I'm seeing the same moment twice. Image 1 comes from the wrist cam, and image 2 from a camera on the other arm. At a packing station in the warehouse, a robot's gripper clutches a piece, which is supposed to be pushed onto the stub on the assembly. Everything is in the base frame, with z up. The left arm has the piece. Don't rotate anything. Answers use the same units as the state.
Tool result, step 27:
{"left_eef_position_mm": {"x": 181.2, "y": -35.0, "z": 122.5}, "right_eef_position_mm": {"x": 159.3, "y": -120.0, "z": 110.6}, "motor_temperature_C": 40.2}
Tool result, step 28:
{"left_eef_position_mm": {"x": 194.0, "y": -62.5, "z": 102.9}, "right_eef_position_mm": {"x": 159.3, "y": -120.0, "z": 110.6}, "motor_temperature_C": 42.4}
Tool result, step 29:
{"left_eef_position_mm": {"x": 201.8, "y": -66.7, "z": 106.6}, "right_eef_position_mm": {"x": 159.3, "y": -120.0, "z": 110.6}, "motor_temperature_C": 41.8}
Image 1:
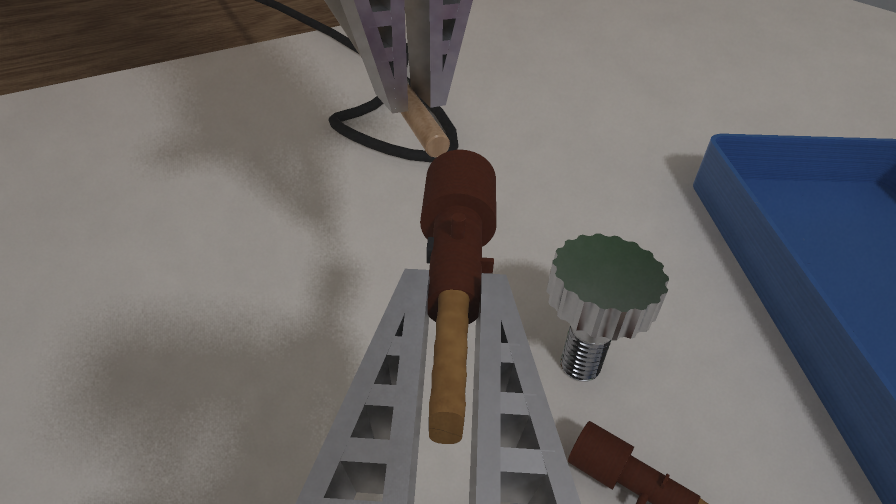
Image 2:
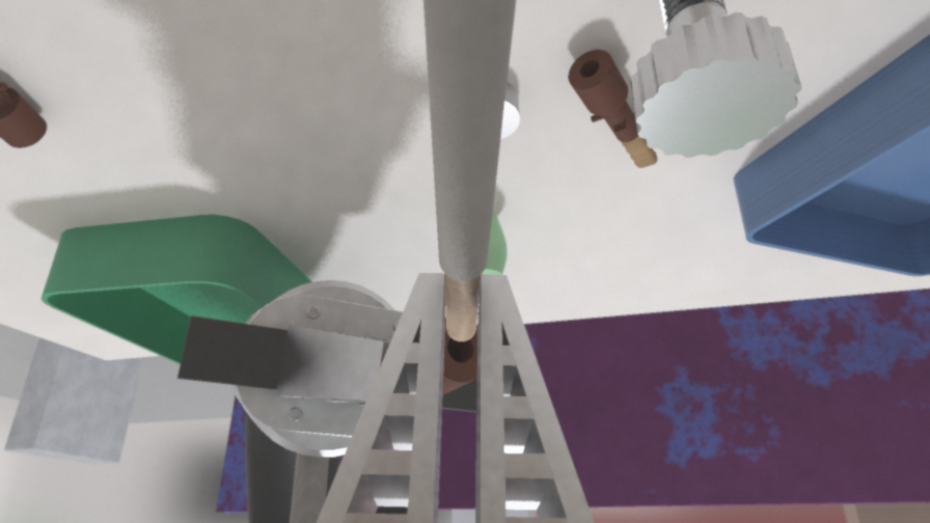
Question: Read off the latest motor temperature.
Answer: 41.8 C
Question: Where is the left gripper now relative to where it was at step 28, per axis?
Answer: {"x": 7.8, "y": -4.2, "z": 3.7}
